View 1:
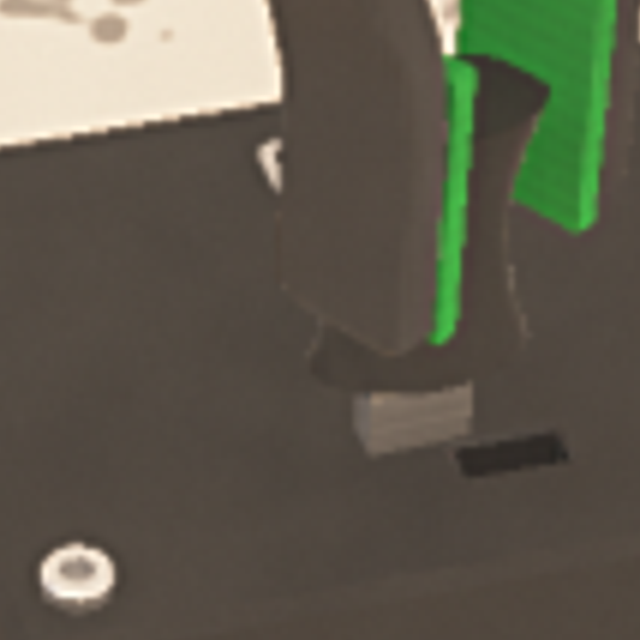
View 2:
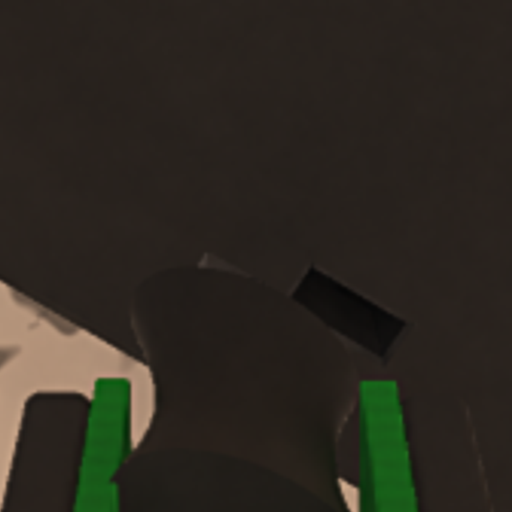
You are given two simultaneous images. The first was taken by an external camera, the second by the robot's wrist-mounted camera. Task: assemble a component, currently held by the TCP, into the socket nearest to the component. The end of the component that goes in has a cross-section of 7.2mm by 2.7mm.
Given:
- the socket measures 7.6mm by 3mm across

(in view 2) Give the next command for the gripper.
Shift the component 6 mm right and 4 mm farther from the camera. Then slide it straight in.
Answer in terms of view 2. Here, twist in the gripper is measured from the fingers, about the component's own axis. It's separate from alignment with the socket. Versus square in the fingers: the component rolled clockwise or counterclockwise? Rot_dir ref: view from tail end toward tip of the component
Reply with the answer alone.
clockwise
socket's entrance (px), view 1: (511,451)
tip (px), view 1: (411,433)
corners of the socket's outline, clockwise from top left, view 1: (451,445), (556,427), (571,456), (465,475)
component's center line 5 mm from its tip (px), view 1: (415,379)
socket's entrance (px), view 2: (347,315)
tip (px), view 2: (244,293)
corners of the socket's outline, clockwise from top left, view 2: (311,268), (407,325), (382,360), (286,304)
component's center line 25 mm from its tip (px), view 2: (245,505)
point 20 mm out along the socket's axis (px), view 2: (375,467)
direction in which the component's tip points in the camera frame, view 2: [0.05, -0.26, 0.97]
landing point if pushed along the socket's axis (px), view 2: (243,268)
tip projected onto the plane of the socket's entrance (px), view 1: (408,478)
